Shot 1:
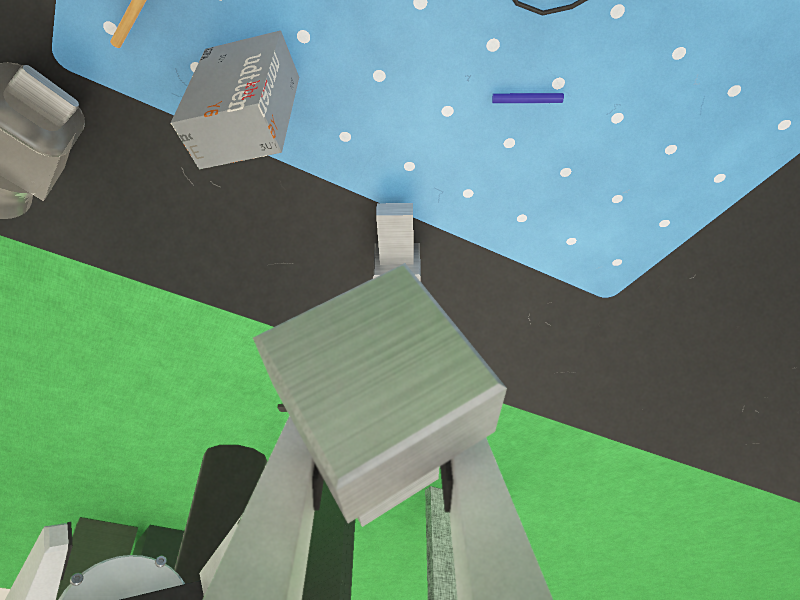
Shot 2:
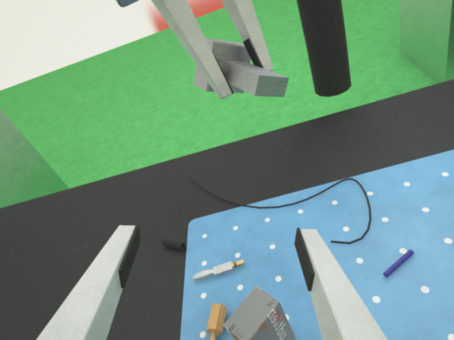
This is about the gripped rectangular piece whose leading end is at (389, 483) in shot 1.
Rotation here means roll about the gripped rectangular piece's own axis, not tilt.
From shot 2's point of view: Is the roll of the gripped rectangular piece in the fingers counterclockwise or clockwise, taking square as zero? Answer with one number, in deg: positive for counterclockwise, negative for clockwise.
-32

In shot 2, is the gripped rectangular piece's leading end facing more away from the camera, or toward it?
Toward
